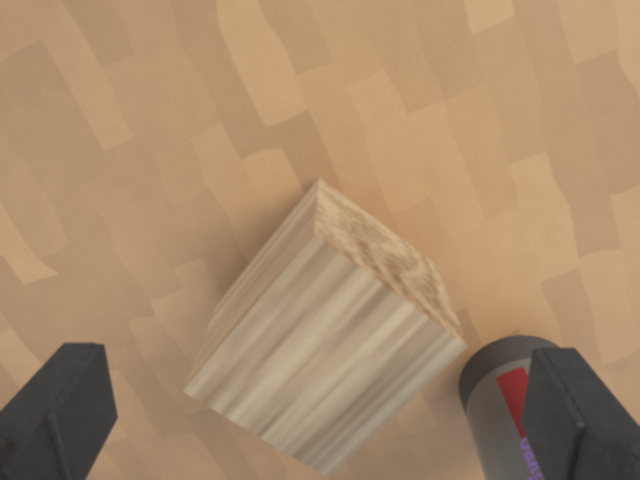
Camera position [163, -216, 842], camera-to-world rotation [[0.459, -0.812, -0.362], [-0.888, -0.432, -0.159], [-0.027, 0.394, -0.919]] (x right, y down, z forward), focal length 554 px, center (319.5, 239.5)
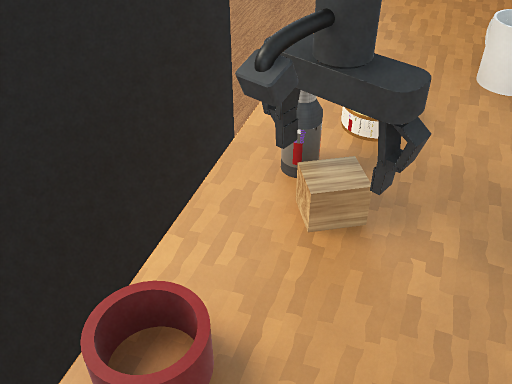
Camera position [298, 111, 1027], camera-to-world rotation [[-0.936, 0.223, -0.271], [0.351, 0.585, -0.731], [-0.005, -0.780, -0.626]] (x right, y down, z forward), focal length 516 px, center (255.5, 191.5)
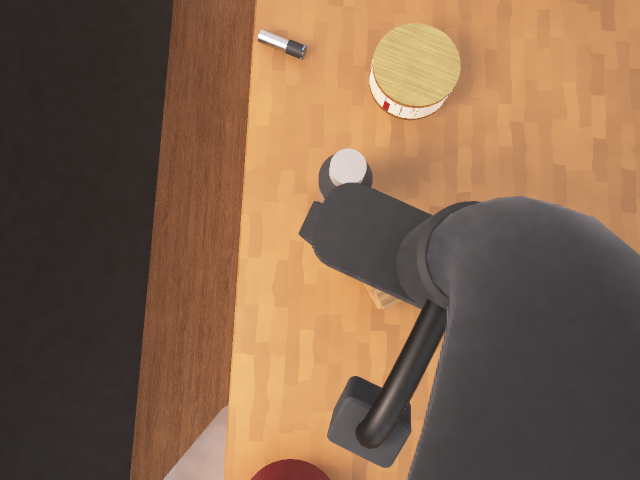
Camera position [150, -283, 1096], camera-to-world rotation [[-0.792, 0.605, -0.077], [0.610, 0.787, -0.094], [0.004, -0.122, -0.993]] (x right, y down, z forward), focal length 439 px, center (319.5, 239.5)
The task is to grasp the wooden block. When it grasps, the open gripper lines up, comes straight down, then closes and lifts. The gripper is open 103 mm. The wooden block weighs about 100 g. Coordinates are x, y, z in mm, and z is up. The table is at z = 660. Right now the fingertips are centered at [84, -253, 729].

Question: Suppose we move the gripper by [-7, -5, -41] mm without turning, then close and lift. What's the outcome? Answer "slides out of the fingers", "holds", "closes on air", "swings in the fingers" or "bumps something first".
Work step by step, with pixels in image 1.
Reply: Open fingertips: [165, 323] and [484, 326]
Their height above the table: 29 mm
Way in: clear.
The fingers overlap it by 23 mm from their tips.
Width at the pads: 80 mm
Once gripped, the pads press on it head-on.
Weight: about 100 g
Center of mass: [323, 321], 1 mm horizontally from the middle of where it's gripped
The pads can hold that.
Answer: holds

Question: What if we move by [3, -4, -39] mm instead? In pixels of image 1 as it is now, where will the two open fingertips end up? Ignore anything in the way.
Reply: [173, 301] and [502, 304]

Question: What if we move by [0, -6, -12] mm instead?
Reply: [151, 361] and [532, 365]
